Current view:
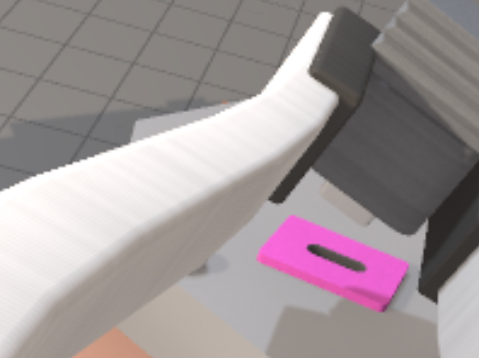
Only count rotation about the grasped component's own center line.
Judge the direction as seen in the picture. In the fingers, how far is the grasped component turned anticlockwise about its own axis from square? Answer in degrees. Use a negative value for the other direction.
-8.2

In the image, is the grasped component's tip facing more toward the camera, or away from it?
Away

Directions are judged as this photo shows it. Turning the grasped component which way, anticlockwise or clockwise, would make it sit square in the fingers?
Anticlockwise
